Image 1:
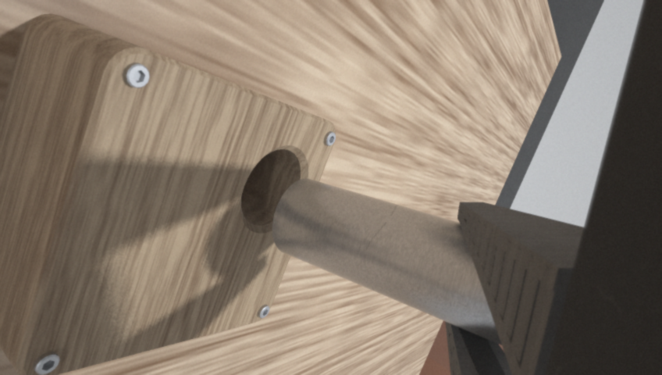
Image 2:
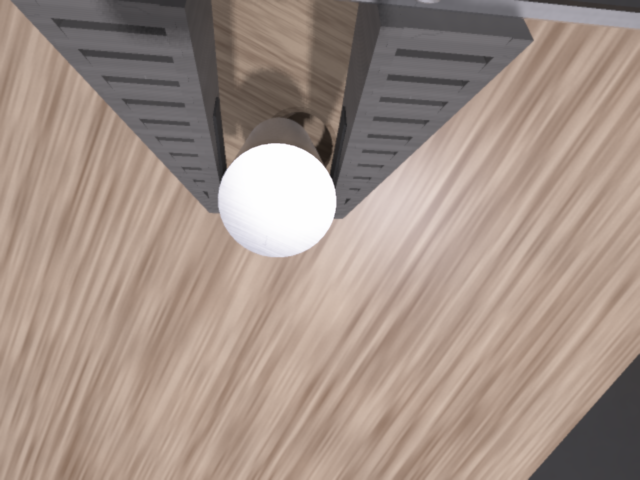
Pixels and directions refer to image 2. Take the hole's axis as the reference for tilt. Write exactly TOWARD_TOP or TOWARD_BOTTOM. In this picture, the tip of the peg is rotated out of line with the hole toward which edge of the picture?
TOWARD_TOP
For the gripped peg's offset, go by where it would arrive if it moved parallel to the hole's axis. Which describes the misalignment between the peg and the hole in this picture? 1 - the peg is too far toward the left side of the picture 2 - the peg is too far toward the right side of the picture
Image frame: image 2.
1
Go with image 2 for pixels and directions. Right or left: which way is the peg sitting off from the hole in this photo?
left
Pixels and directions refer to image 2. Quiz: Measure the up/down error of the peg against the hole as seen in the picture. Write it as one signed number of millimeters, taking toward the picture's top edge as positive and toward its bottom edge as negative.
-1.0 mm
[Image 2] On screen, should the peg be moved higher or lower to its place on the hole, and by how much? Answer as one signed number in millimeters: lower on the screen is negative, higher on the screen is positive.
+1.0 mm
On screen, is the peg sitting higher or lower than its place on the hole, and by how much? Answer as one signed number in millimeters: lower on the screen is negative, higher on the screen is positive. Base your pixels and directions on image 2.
-1.0 mm
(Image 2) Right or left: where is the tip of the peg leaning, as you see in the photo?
left
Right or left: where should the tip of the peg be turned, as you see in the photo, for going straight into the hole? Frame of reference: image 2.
right
